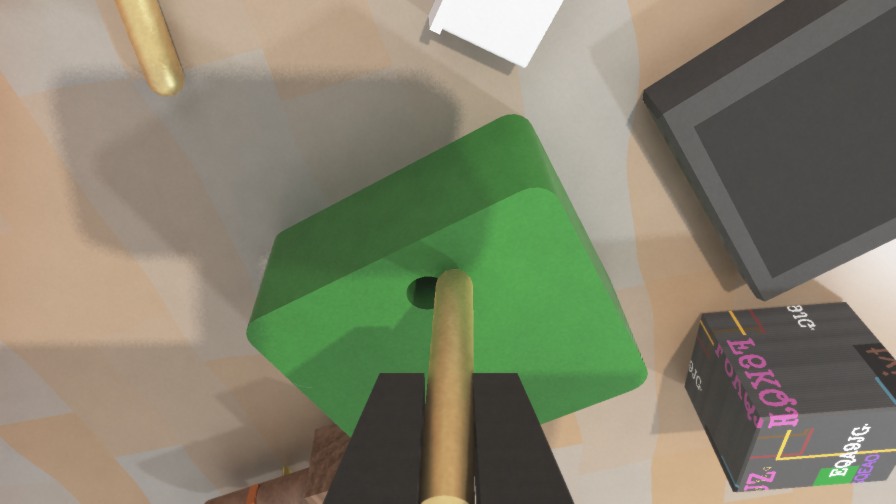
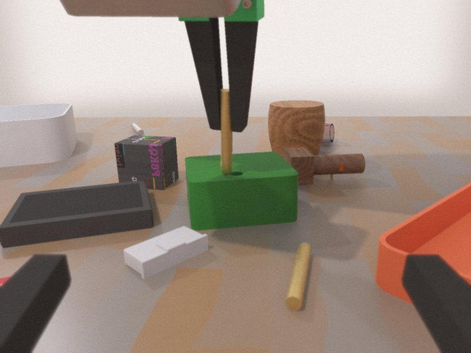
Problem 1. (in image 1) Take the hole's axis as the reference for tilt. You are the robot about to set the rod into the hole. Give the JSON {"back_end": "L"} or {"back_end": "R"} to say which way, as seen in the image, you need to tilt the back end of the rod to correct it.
{"back_end": "R"}
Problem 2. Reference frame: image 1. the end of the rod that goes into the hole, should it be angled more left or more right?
left
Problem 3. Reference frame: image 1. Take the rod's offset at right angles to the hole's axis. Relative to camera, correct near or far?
Far
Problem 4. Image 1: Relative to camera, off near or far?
Near
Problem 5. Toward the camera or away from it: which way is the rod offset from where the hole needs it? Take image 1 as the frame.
Toward
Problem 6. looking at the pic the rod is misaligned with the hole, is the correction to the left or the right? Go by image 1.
to the left
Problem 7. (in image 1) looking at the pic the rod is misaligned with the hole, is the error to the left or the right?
to the right
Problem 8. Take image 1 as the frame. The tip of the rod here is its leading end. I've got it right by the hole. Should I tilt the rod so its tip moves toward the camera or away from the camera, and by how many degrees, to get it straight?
Tip toward the camera, 6°
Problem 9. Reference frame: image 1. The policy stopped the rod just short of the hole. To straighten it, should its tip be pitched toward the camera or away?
Its tip should be pitched toward the camera.
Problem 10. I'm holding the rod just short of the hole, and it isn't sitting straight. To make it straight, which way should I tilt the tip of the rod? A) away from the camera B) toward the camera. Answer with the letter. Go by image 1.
B
